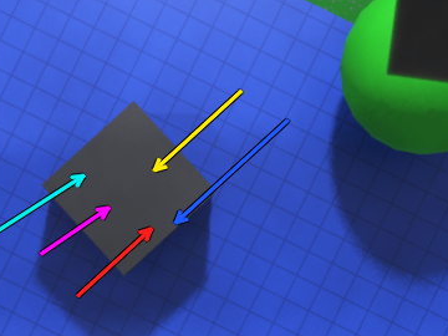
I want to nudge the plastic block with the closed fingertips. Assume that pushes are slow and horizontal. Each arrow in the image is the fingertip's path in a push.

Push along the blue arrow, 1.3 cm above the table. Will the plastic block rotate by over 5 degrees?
Yes.
